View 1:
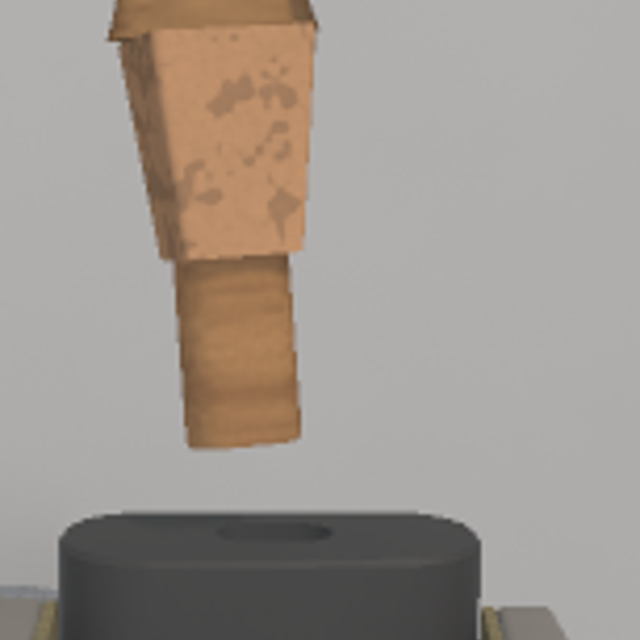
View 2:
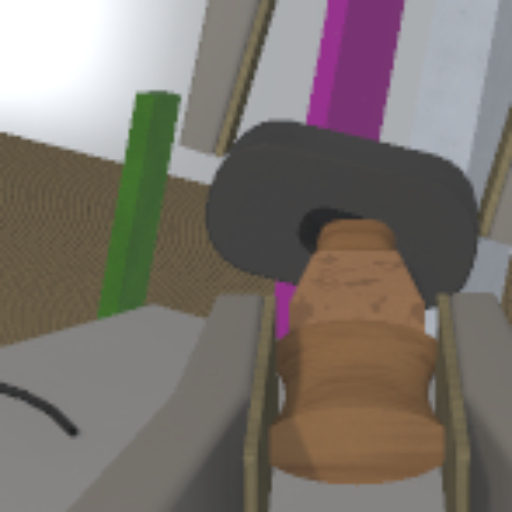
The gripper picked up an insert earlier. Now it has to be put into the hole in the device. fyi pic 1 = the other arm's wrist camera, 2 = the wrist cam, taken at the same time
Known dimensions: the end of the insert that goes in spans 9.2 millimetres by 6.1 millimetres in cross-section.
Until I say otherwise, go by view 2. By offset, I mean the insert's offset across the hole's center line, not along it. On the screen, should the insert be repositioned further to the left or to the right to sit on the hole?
It should be repositioned further to the left.

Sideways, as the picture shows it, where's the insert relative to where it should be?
Too far right

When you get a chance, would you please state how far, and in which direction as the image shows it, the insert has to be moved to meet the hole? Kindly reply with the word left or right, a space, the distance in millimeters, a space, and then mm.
left 2.9 mm

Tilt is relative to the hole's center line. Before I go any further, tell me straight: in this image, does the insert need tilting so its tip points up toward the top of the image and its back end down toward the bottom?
No

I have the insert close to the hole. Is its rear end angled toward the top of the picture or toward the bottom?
Bottom

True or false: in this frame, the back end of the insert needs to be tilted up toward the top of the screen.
True

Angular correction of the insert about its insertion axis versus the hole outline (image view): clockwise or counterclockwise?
clockwise

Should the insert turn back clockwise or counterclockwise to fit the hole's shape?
clockwise

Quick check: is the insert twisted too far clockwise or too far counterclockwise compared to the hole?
counterclockwise

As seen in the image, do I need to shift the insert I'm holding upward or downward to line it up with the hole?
downward

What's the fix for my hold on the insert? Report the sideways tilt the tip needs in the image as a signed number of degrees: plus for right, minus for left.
3°
